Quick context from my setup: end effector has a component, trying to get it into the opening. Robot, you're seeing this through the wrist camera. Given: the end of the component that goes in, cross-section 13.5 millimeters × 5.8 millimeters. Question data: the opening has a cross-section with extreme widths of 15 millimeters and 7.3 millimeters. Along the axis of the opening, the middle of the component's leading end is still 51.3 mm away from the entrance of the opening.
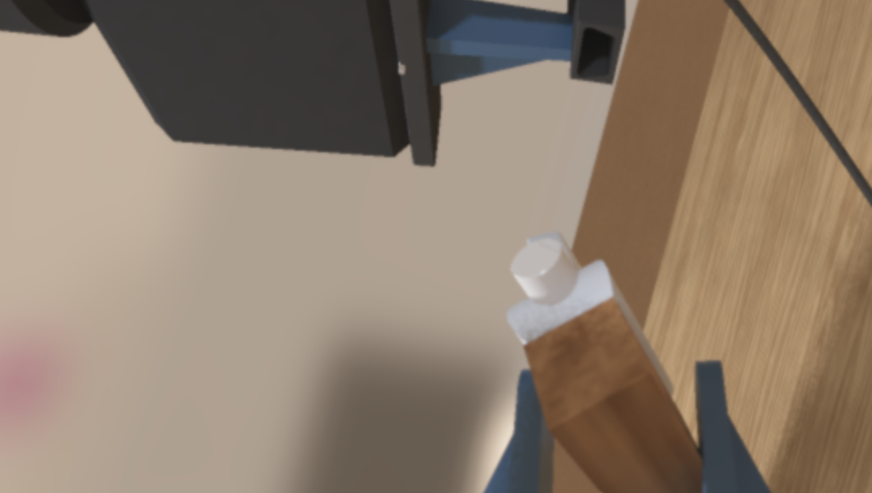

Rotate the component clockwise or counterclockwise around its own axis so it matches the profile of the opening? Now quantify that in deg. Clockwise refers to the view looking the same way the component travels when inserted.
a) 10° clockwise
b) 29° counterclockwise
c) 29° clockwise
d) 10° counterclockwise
c

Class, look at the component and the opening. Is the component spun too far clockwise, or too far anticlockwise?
anticlockwise

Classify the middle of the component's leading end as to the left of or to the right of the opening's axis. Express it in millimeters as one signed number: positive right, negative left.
-6

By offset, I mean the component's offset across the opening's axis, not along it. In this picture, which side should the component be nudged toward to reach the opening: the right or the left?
It should be nudged toward the right.

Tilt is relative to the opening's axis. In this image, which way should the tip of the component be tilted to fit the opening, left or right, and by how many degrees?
Right, 16 degrees

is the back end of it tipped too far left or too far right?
right

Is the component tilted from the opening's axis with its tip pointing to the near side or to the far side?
far side
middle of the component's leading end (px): (556, 256)
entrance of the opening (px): (596, 55)
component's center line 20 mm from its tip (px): (585, 325)
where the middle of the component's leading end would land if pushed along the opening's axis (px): (568, 53)
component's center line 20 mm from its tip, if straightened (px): (550, 360)
